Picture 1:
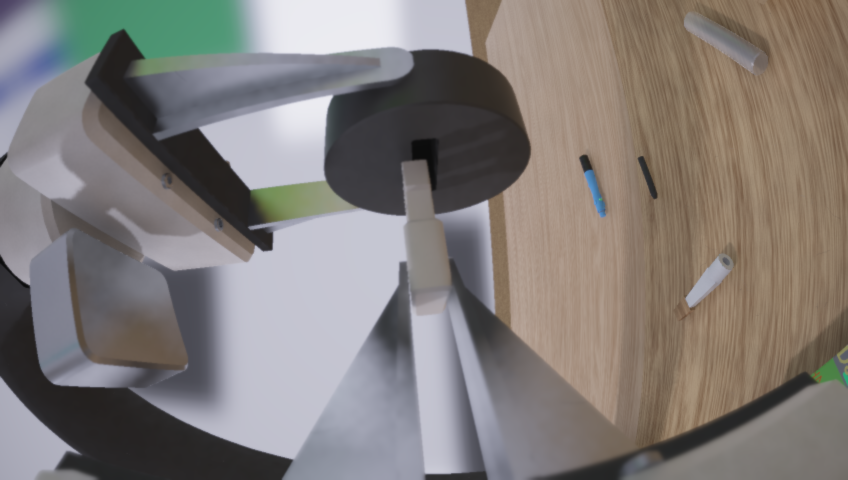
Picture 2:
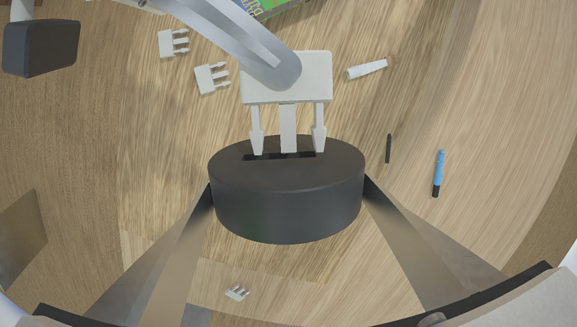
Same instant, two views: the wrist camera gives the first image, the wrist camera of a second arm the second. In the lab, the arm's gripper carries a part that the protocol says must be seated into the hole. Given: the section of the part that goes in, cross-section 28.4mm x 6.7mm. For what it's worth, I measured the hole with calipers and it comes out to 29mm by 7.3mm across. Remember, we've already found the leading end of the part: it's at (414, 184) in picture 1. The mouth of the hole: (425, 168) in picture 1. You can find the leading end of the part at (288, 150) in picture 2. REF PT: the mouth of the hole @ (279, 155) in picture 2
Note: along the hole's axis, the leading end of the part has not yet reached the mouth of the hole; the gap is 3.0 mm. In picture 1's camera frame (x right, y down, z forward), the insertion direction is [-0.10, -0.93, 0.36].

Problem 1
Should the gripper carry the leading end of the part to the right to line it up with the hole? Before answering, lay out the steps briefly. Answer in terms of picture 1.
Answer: Leading end at (414, 184), hole at (425, 168)
Gap along the axis ≈ 3.0 mm
Pushed straight in, it lands at (413, 175)
Its miss has a component of 12.3 px to the left
Scale that way ≈ 3.36 px/mm
Offset = 12.3 / 3.36 = 3.7 mm
Final answer: Yes
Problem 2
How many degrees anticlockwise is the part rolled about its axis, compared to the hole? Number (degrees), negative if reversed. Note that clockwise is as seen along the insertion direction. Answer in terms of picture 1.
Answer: -1
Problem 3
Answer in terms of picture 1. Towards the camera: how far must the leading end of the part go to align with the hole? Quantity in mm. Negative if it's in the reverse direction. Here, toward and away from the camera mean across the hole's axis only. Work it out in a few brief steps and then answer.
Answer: Picture 1: leading end at (414, 184), hole at (425, 168)
Picture 2: leading end at (288, 150), hole at (279, 155)
Let g be the gap along the axis, d the offset away from picture 1's camera, and s the offset to the right in picture 1
s ≈ -3.7 mm
In picture 1 it looks 4.4 mm out along the axis: 0.85 g + 0.53 d + 0.01 s = 4.4
In picture 2 it looks 3.7 mm across the axis (right is positive): 1.0 d - 0.04 s = 3.7
Solving: g = 3.0 mm, d = 3.6 mm
Final answer: 3.6
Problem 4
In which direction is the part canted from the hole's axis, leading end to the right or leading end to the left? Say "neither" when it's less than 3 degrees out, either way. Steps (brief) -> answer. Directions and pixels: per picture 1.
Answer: Leading end at (414, 184)
30 mm back along its center line: (427, 281)
If it were straight, that would be at (424, 282)
The difference has a component of 2.6 px to the right
At about 3.73 px/mm, that's 2.6 / 3.73 = 0.7 mm
Its back end leans asin(0.7 / 30) = 1° that way, so its leading end points to the left
Final answer: neither
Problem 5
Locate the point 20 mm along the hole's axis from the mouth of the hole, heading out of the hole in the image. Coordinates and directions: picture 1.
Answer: (432, 230)
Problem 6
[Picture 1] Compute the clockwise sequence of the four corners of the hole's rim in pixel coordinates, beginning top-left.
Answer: (410, 140), (439, 137), (436, 190), (414, 192)
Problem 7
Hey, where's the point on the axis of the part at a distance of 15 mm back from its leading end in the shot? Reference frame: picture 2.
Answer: (287, 111)
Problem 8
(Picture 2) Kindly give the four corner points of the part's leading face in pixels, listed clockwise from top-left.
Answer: (255, 149), (320, 146), (323, 152), (254, 155)
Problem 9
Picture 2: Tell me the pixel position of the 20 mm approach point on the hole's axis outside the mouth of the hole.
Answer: (276, 105)
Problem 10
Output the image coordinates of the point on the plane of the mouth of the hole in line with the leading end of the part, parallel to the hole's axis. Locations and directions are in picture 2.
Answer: (288, 158)
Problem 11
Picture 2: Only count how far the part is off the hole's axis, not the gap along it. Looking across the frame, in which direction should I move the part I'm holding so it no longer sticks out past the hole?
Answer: To the left.
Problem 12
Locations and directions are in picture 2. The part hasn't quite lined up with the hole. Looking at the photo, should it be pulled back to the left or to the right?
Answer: It should be pulled back to the left.
